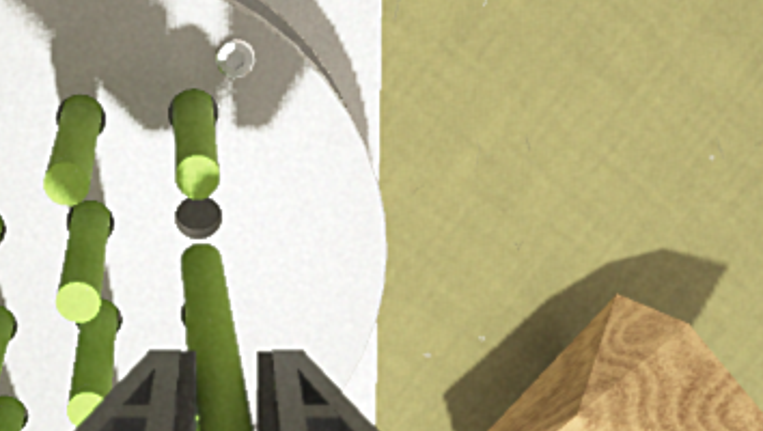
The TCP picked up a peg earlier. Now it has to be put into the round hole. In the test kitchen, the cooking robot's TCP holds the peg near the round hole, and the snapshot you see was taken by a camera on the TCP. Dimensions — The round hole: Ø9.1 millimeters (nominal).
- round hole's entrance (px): (198, 217)
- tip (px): (201, 261)
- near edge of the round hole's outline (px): (197, 194)
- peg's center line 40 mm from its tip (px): (222, 402)
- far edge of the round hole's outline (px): (200, 239)
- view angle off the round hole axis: 22°
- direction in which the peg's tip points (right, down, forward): [-0.09, -0.46, 0.88]
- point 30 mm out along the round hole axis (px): (203, 286)
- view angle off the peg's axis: 28°
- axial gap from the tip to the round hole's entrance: 26.6 mm
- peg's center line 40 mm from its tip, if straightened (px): (208, 384)
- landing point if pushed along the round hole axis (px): (197, 202)
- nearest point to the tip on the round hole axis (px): (202, 277)
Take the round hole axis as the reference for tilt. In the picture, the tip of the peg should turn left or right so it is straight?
right
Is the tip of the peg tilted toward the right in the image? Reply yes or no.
no
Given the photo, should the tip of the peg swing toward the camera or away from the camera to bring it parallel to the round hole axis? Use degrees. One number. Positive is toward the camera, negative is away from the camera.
-4
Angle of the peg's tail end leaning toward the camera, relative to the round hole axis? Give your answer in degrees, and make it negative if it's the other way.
-4
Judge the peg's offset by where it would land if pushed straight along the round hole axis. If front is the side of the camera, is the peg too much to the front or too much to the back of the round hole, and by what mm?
Too much to the front, 3.0 mm.
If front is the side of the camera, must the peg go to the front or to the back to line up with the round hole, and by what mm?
To the back, 3.0 mm.
